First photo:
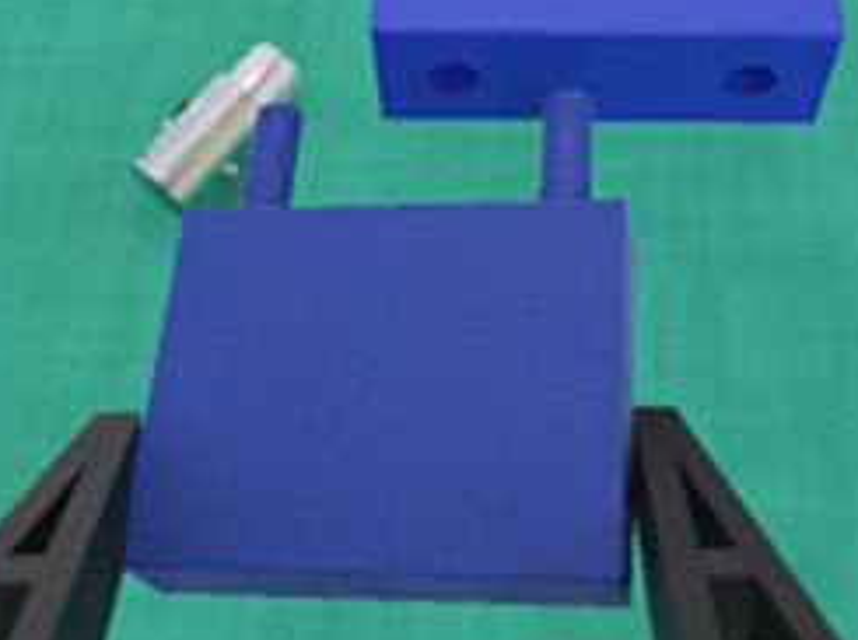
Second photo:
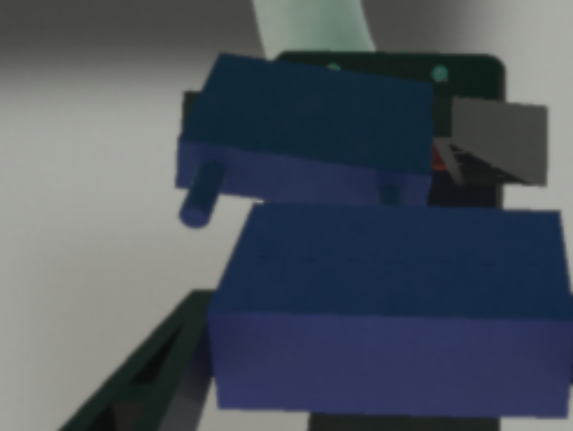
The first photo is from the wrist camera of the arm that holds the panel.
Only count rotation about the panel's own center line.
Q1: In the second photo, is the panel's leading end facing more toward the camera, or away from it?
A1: toward
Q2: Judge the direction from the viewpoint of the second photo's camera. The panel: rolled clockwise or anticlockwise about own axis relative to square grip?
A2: clockwise
